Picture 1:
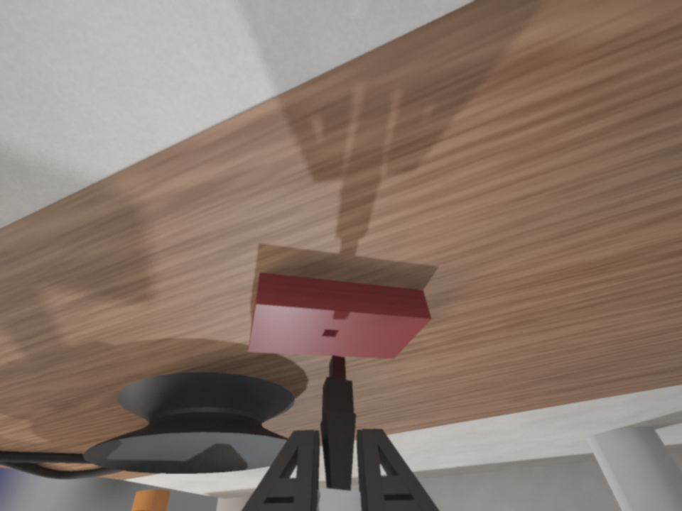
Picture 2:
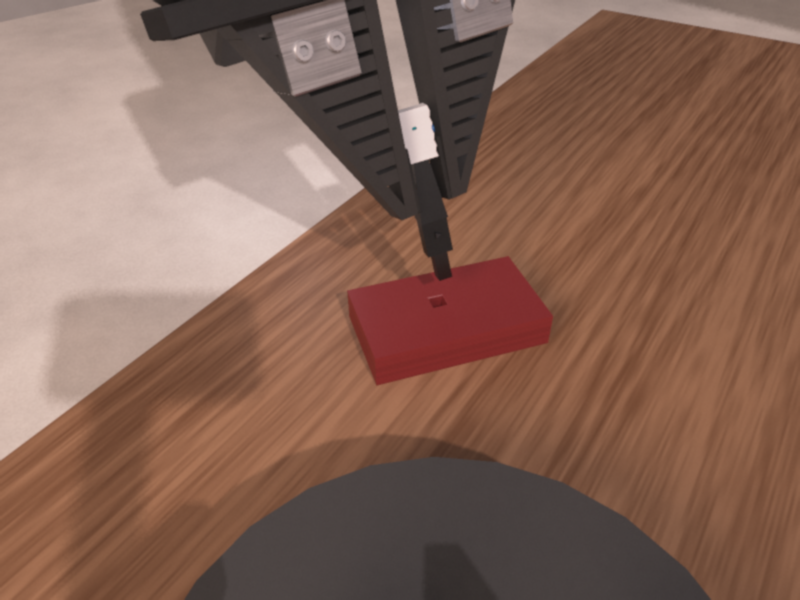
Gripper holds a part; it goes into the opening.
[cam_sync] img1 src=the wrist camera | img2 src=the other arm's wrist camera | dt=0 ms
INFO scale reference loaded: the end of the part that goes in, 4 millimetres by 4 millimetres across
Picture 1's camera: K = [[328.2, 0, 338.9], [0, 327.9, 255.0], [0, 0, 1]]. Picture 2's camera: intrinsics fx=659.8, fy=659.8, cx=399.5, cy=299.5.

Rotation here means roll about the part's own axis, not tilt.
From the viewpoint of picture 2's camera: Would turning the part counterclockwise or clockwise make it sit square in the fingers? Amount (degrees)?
16° counterclockwise
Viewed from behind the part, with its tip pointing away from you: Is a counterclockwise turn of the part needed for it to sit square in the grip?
yes
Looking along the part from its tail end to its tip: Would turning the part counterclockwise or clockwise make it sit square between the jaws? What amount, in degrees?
16° counterclockwise
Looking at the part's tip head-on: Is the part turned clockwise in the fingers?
no
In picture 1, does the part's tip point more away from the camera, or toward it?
away
